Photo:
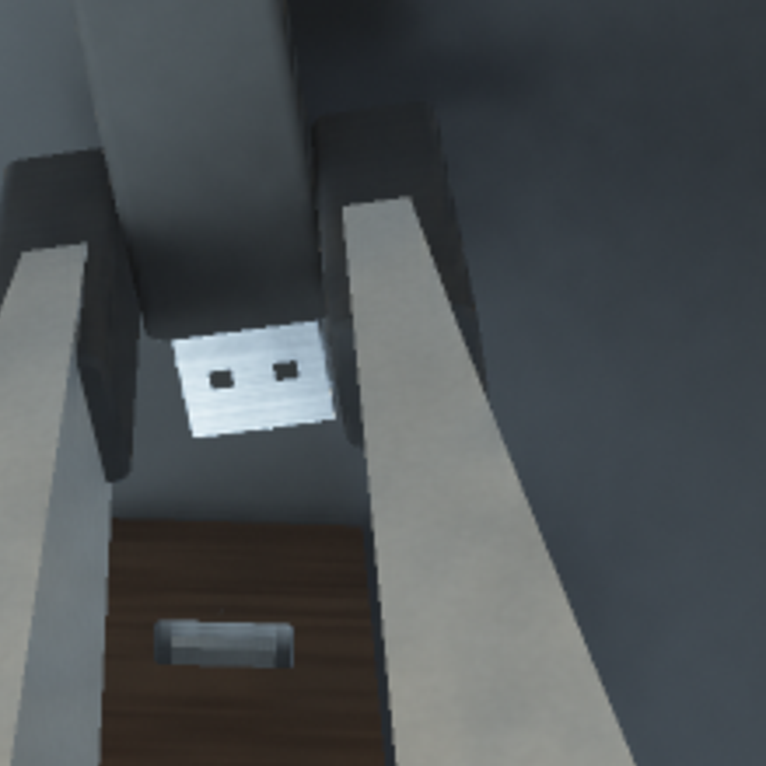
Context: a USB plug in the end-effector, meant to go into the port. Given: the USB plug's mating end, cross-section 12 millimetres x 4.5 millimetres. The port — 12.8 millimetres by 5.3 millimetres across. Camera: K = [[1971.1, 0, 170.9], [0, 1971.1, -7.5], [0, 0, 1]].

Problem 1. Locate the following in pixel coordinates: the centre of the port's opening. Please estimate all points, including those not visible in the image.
(223, 644)
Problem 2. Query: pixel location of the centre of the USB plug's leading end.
(264, 413)
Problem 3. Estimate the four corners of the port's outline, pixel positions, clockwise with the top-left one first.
(154, 620), (292, 624), (294, 668), (153, 664)
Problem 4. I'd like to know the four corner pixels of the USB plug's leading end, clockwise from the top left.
(193, 405), (334, 386), (337, 421), (192, 440)
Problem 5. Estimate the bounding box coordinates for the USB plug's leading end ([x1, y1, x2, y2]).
[192, 386, 337, 440]
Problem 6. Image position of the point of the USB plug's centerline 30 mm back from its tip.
(201, 103)
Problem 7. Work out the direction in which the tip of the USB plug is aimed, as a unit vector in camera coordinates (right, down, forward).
[0.18, 0.88, 0.43]
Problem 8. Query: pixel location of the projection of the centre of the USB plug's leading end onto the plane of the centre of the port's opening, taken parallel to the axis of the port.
(249, 668)
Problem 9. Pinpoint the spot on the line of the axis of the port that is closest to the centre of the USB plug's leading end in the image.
(236, 390)
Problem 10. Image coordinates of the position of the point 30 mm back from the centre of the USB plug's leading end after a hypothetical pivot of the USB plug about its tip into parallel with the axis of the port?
(282, 103)
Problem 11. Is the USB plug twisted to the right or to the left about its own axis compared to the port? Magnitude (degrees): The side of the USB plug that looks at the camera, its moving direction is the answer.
0 deg
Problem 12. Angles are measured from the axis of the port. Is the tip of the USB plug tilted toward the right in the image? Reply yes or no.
yes
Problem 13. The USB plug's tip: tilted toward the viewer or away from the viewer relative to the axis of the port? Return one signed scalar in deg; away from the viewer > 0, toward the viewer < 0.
-1
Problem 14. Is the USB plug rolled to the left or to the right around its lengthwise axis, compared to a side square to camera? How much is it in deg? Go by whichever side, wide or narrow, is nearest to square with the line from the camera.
left, 6 deg
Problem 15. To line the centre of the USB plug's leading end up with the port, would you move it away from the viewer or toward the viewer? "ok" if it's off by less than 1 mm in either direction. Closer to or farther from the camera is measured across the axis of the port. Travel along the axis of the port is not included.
away
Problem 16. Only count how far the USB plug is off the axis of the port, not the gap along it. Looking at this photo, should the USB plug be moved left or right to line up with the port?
It should be moved left.
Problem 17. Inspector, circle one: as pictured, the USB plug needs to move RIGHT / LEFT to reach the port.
Left
